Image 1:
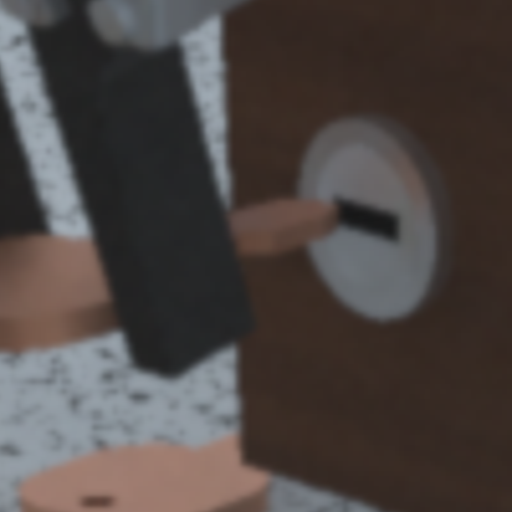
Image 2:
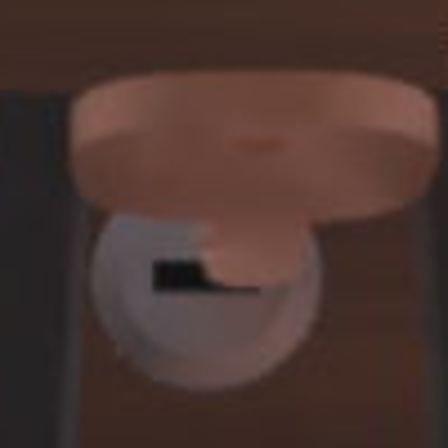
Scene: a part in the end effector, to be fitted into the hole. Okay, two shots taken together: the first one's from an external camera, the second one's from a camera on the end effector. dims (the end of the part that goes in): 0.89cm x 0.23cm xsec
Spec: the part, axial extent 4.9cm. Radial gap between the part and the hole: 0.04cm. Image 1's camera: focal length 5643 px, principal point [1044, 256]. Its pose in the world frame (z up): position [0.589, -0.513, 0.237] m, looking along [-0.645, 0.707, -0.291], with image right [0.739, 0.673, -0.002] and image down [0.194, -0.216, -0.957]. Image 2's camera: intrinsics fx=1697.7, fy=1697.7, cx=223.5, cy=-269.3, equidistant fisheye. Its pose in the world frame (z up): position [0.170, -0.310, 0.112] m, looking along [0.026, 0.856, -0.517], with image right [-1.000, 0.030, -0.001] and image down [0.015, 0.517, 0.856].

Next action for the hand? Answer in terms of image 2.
Move the part 3.6 mm left. Then slide it straight in.
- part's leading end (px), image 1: [330, 214]
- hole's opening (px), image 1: [366, 219]
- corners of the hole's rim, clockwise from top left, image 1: [334, 195], [398, 213], [399, 243], [335, 225]
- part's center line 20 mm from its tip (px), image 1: [169, 256]
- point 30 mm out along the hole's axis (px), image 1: [129, 285]
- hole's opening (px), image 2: [206, 276]
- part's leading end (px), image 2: [246, 274]
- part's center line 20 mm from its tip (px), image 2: [249, 217]
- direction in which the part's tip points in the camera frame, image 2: [0.00, 0.52, 0.86]
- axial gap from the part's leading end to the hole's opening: 1.6 mm
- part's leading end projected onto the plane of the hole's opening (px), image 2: [246, 278]
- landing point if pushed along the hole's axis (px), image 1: [342, 210]
